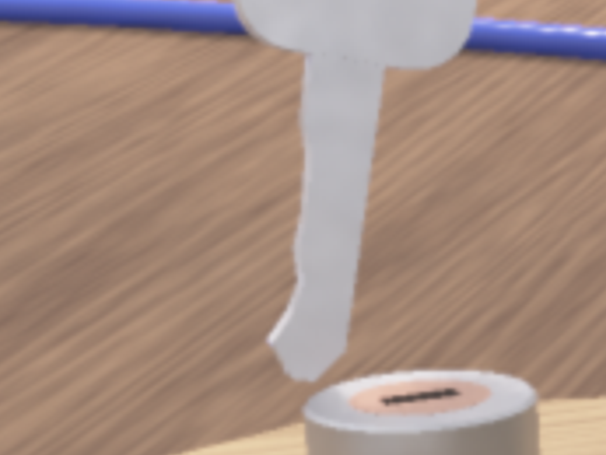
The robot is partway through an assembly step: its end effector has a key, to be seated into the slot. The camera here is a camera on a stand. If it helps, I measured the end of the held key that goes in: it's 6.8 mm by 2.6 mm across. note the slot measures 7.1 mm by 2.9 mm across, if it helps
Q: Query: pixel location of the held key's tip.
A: [301, 378]
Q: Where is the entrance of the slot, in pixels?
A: [419, 397]
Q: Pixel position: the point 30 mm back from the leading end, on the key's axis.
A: [347, 43]
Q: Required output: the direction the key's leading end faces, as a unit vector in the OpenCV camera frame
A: [-0.14, 0.98, 0.14]
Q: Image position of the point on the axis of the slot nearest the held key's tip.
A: [419, 384]
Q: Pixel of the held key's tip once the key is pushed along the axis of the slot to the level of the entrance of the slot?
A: [302, 391]
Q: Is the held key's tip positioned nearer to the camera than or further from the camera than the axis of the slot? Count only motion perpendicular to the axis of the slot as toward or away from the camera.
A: further
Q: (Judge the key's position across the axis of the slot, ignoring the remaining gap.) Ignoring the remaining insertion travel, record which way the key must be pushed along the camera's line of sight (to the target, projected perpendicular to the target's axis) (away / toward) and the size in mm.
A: Toward, 5.3 mm
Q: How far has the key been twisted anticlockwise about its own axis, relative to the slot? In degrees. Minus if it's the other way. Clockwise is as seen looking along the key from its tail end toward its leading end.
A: -3
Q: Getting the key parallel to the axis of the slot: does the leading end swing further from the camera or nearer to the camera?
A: further
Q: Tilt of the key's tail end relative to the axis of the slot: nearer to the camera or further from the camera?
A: further
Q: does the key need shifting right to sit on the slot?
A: yes
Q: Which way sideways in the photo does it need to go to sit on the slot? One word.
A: right
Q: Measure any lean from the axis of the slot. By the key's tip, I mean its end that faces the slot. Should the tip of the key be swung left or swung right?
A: It should be swung right.
